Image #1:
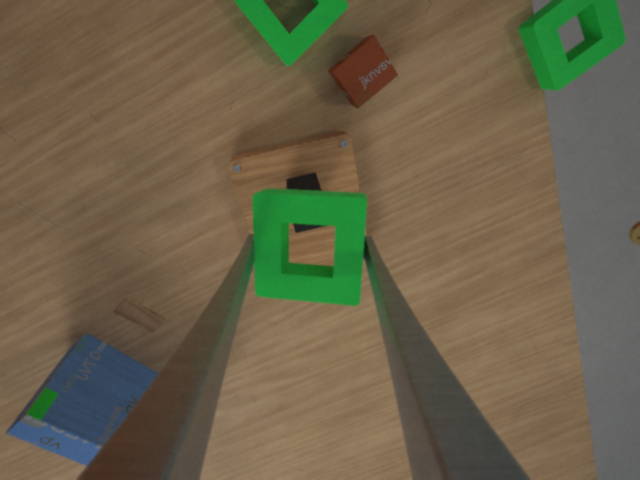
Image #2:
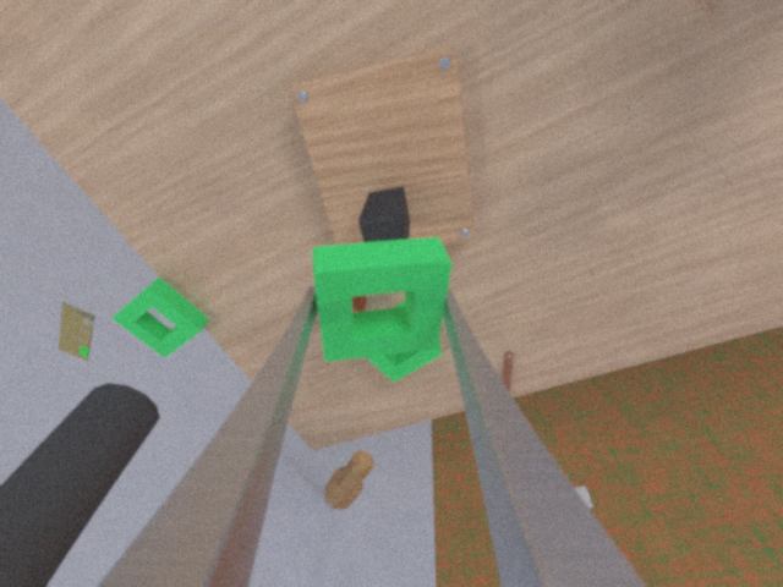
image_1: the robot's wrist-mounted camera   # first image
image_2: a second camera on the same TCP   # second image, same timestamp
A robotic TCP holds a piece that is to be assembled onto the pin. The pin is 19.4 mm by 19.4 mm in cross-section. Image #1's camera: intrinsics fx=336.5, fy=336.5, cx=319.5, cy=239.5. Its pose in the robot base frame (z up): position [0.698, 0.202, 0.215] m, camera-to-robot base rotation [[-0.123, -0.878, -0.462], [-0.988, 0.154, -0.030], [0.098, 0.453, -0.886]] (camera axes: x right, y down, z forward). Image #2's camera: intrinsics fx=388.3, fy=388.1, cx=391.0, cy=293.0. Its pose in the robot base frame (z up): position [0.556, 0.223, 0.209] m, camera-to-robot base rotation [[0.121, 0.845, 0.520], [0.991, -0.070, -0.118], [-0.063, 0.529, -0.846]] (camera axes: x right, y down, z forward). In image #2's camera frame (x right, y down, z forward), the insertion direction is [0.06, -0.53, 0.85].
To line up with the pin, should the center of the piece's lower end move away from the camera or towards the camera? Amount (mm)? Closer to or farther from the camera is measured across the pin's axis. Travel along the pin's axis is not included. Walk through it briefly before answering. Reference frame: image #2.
Image #2: leading end at [377, 289], pin at [383, 238]
Image #1: leading end at [313, 241], pin at [308, 215]
Let g be the gap along the axis, d the offset away from image #2's camera, and s the offset to the right in image #2
s ≈ 1.4 mm
In image #2 it looks 18.9 mm out along the axis: 0.41 g + 0.91 d - 0.01 s = 18.9
In image #1 it looks 11.5 mm out along the axis: 0.39 g - 0.87 d - 0.29 s = 11.5
Solving: g = 38.3 mm, d = 3.5 mm
Answer: towards, 3.5 mm
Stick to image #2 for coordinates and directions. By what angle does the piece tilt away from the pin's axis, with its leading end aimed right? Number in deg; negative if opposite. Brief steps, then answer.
Leading end at [377, 289]
10 mm back along its center line: [381, 308]
If it were straight, that would be at [374, 304]
The difference has a component of 7.7 px right
At about 2.81 px/mm, that's 7.7 / 2.81 = 2.7 mm
Its back end leans asin(2.7 / 10) = 16° that way, so its leading end points left
Answer: -16
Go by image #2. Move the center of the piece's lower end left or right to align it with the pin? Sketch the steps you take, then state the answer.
Leading end at [377, 289], pin at [383, 238]
Gap along the axis ≈ 38.0 mm
Pushed straight on, it lands at [385, 246]
Its miss has a component of 3.0 px right
Scale that way ≈ 2.19 px/mm
Offset = 3.0 / 2.19 = 1.4 mm
Answer: left
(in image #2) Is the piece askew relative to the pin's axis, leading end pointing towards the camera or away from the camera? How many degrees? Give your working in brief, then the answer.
Leading end at [377, 289]
10 mm back along its center line: [381, 308]
If it were straight, that would be at [374, 304]
The difference has a component of 3.4 px away from the camera
At about 2.32 px/mm, that's 3.4 / 2.32 = 1.5 mm
Its back end leans asin(1.5 / 10) = 9° that way, so its leading end points towards the camera
Answer: towards, 9 degrees
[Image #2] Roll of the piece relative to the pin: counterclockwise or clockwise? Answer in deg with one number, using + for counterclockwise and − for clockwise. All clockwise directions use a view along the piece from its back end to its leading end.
-13
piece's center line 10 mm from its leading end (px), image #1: [309, 247]
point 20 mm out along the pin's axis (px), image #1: [311, 231]
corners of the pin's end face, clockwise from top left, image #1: [291, 205], [319, 198], [325, 224], [298, 230]
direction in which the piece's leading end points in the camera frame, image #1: [0.15, -0.27, 0.95]
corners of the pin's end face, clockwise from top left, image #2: [363, 226], [396, 220], [403, 251], [370, 256]
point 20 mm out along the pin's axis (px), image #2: [379, 259]
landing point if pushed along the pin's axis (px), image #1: [307, 208]
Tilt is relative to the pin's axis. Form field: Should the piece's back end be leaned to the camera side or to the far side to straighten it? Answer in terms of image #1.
The back end should be leaned 13° to the far side.
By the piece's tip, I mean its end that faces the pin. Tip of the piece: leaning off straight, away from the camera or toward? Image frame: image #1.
Away
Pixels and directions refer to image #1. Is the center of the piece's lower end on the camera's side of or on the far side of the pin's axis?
camera's side
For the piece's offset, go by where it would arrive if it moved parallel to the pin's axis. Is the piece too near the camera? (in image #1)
Yes
